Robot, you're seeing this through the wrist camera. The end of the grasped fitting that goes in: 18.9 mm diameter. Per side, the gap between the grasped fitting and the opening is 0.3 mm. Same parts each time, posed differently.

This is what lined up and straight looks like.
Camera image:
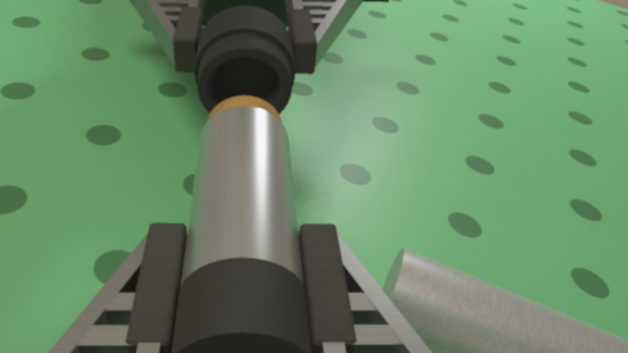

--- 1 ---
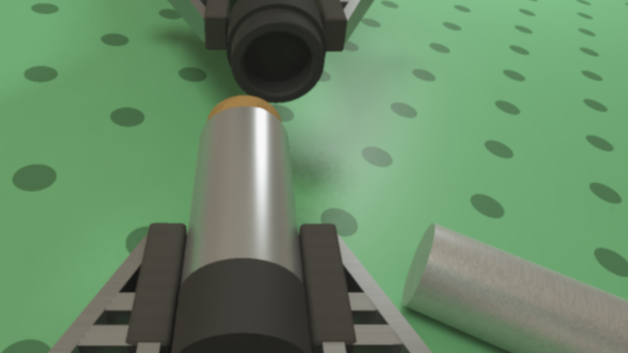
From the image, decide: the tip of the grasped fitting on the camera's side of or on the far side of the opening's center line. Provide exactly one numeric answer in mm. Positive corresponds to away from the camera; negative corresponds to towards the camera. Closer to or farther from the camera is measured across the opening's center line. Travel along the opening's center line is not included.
4.6
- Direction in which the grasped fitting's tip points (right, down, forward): [-0.02, -0.60, 0.80]

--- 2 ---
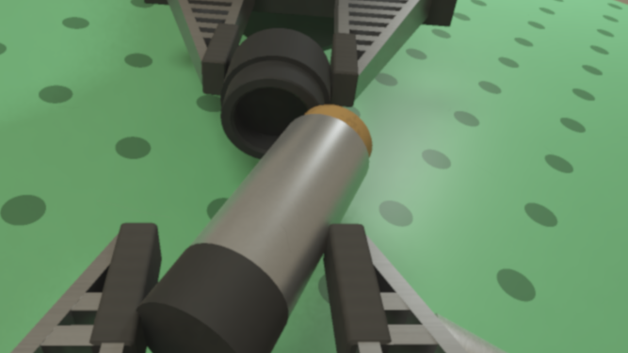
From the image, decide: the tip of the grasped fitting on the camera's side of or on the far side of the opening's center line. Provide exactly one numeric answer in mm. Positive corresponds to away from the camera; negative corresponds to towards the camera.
0.2
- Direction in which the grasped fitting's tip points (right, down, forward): [0.46, -0.52, 0.72]

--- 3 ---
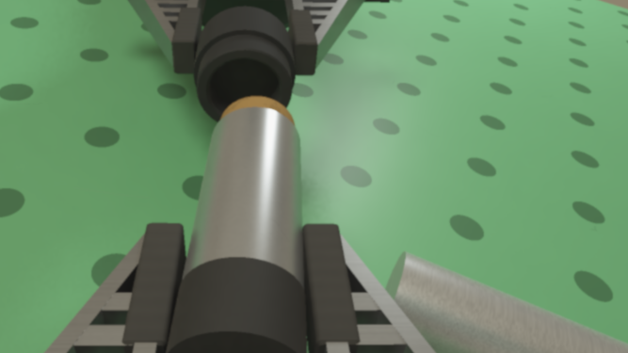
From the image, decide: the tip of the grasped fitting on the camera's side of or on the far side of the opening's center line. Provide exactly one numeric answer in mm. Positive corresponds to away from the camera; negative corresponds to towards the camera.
0.7
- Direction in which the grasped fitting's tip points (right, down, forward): [0.04, -0.59, 0.81]

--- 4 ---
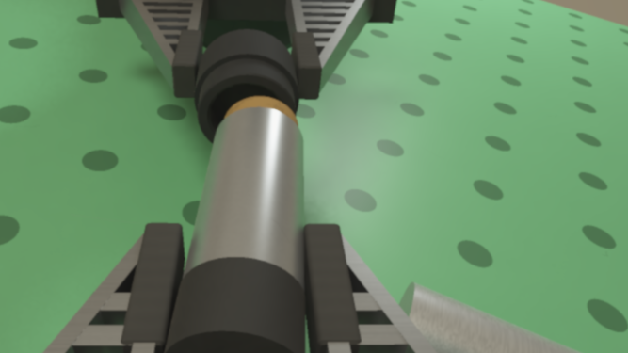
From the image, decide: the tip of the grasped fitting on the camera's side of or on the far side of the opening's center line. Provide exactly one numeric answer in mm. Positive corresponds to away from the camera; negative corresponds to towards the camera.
-2.3
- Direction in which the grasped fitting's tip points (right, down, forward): [0.06, -0.59, 0.81]

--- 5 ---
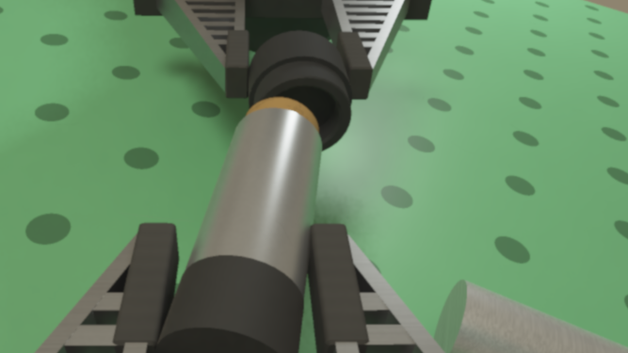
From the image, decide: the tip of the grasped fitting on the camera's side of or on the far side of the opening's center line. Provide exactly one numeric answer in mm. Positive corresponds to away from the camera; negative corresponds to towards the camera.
-4.6
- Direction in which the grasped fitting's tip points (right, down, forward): [0.17, -0.58, 0.80]

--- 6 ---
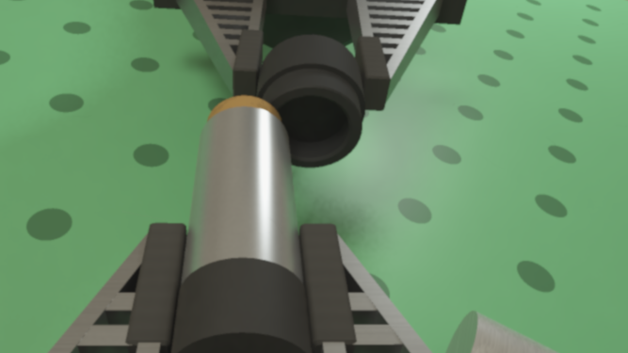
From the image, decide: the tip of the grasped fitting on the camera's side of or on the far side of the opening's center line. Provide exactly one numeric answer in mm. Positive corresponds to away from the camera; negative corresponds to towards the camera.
-1.1
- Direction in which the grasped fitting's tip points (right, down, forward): [-0.02, -0.59, 0.80]

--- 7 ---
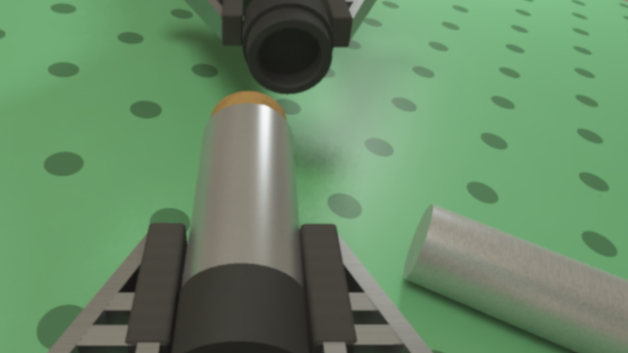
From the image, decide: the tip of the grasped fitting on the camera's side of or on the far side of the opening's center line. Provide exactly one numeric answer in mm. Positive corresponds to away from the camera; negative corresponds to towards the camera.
-2.8
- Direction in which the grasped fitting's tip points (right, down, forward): [0.00, -0.63, 0.78]
